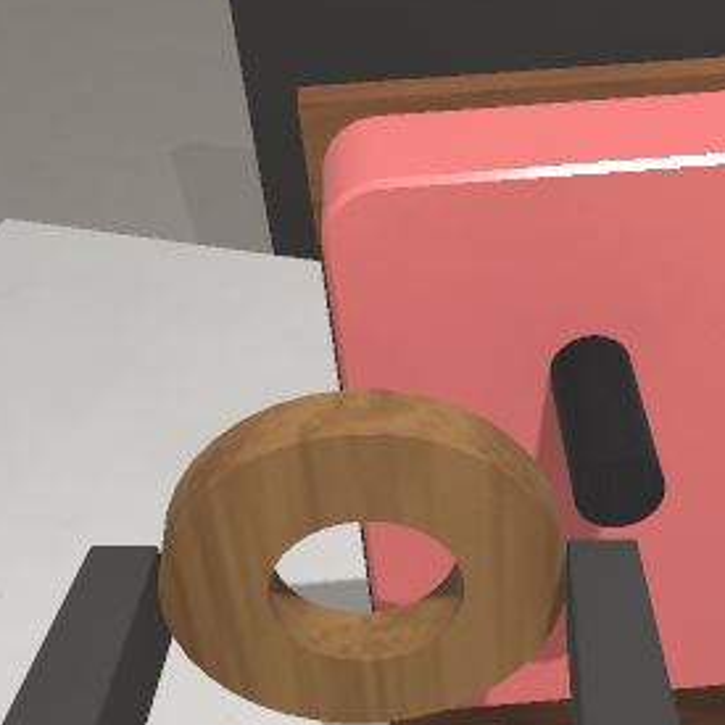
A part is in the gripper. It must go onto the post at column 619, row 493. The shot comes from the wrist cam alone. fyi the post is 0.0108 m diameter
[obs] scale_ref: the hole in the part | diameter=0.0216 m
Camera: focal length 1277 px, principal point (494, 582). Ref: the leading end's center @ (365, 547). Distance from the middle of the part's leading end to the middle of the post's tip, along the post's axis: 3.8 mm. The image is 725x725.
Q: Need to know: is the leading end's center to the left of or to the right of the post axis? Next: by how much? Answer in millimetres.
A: Left, 30 mm

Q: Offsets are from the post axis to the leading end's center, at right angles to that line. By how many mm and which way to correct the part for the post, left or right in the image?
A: 30 mm right

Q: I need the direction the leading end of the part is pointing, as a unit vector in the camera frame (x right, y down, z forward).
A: [-0.10, -0.70, 0.70]

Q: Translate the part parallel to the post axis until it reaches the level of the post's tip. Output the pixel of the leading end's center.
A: (364, 524)

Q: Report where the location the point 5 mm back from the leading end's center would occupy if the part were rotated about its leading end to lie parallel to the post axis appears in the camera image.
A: (365, 577)

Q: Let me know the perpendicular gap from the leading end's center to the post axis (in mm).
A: 30 mm
